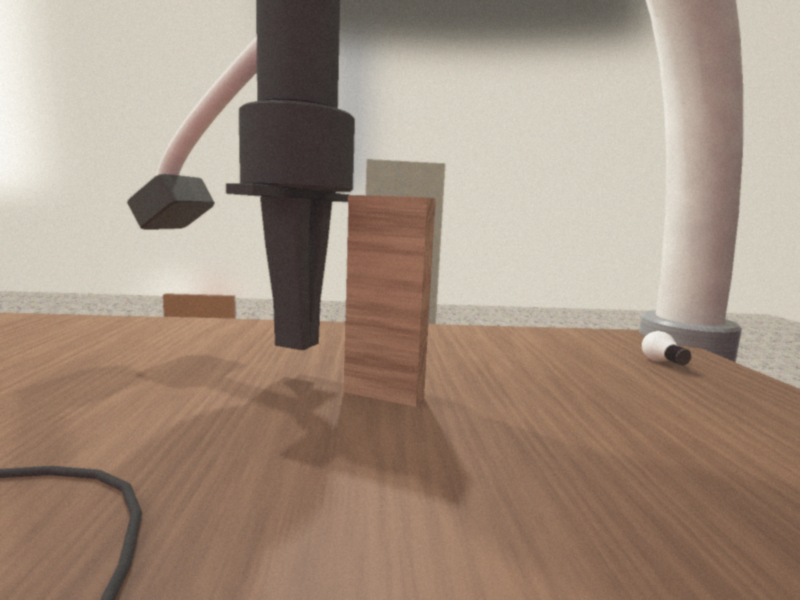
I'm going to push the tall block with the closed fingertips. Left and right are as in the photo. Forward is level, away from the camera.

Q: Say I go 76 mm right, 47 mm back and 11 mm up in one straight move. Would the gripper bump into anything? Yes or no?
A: Yes
